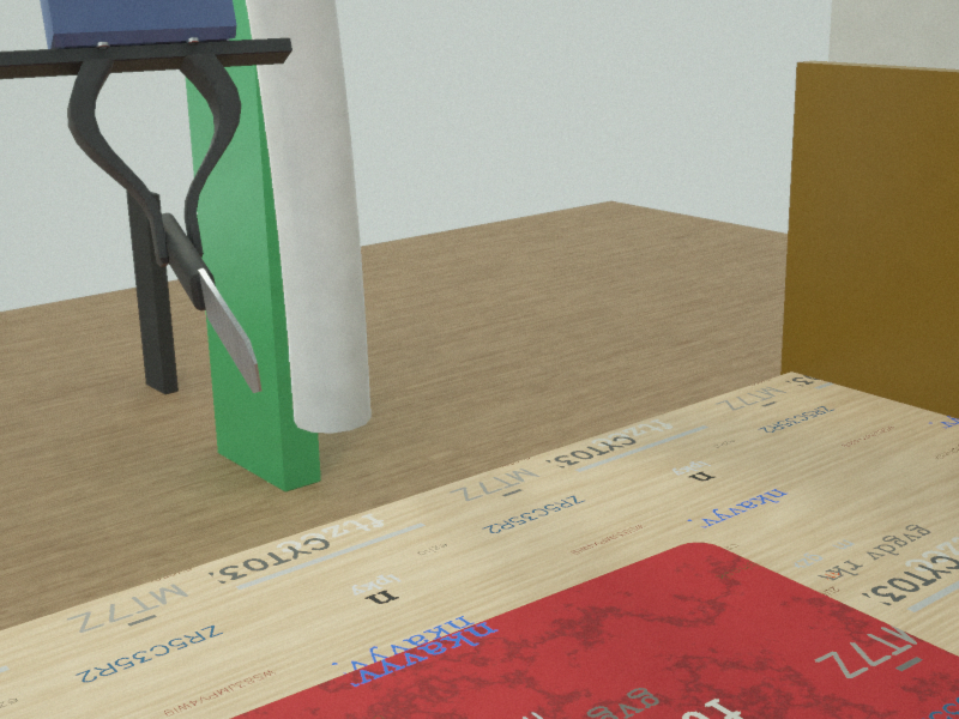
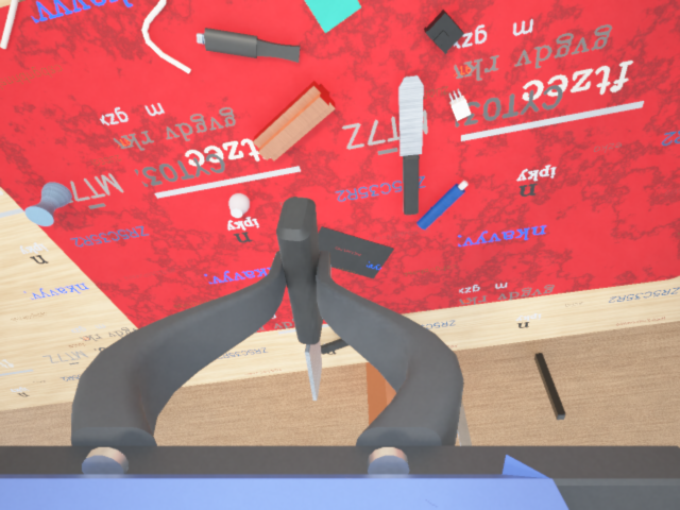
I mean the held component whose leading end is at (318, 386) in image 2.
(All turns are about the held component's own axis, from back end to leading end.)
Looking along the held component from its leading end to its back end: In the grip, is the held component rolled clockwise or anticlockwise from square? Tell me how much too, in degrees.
7 degrees anticlockwise
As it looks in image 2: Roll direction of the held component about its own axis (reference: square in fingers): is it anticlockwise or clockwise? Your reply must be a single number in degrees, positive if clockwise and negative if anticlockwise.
+7
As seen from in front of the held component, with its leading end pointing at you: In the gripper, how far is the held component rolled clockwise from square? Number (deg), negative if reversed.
-7
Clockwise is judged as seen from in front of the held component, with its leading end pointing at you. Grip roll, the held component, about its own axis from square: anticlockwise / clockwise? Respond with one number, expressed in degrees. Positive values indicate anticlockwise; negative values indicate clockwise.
+7
